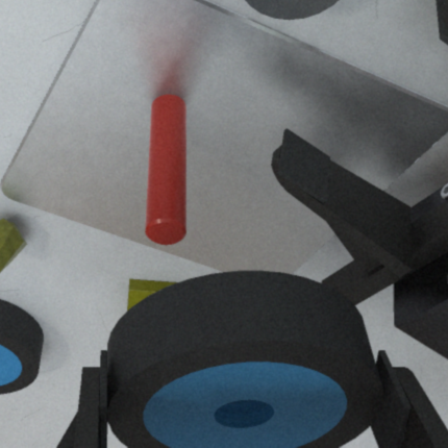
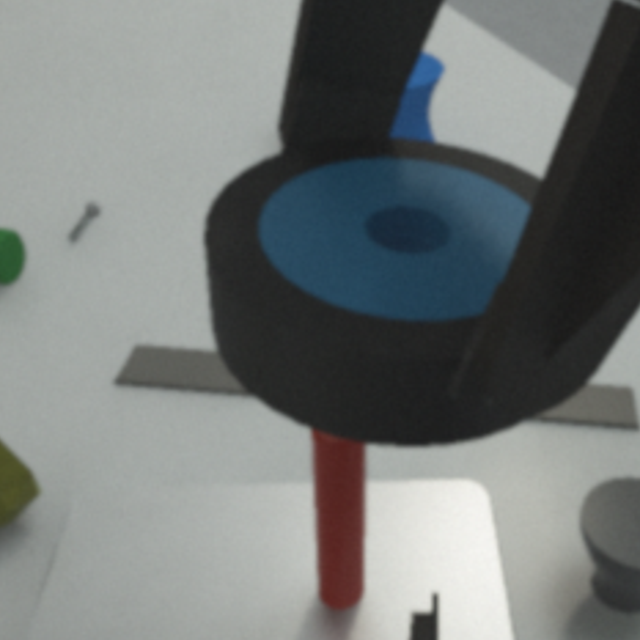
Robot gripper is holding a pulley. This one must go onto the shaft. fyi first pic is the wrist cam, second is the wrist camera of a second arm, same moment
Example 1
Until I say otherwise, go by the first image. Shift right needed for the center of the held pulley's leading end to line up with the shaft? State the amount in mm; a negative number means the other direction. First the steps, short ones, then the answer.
Leading end at (234, 344), shaft at (165, 234)
Gap along the axis ≈ 29.6 mm
Pushed straight on, it lands at (228, 228)
Its miss has a component of 62.7 px right
Scale that way ≈ 4.42 px/mm
Offset = 62.7 / 4.42 = 14.2 mm
=> -14.2
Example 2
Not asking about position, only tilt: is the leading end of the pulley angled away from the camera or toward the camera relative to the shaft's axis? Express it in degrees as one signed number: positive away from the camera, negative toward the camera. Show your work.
If it were straight, the pulley would be seen about 59° from end-on
It's seen about 59° from end-on
Its rear end leans 59 - 59 = 0°
=> 0
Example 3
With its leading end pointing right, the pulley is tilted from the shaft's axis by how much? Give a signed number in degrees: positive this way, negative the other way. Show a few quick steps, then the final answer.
Leading end at (234, 344)
10 mm back along its center line: (240, 391)
If it were straight, that would be at (236, 391)
The difference has a component of 4.2 px right
At about 5.37 px/mm, that's 4.2 / 5.37 = 0.8 mm
Its rear end leans asin(0.8 / 10) = 5° that way, so its leading end points left
=> -5
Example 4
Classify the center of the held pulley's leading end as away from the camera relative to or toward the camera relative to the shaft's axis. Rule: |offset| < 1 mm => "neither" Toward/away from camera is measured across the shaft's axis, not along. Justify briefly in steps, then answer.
The first image: leading end at (234, 344), shaft at (165, 234)
The second image: leading end at (399, 318), shaft at (338, 424)
Let g be the gap along the axis, d the offset away from the first image's camera, and s the offset to the right in the first image
s ≈ 14.2 mm
In the first image it looks 21.3 mm out along the axis: 0.78 g + 0.63 d - 0.03 s = 21.3
In the second image it looks 14.5 mm out along the axis: 0.75 g - 0.31 d - 0.58 s = 14.5
Solving: g = 29.5 mm, d = -2.0 mm
=> toward
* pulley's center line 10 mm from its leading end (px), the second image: (404, 258)
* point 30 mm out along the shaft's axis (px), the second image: (336, 272)
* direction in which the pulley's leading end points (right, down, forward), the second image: [-0.11, 0.75, 0.65]
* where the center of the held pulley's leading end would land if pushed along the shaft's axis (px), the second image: (393, 471)
